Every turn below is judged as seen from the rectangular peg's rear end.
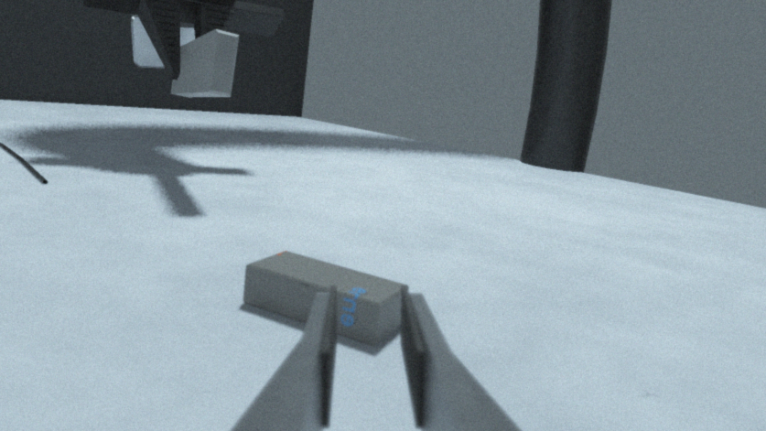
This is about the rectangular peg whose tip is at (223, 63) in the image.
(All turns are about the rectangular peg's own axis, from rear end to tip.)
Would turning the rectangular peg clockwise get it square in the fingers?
yes
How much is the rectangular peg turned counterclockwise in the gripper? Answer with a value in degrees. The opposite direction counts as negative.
5
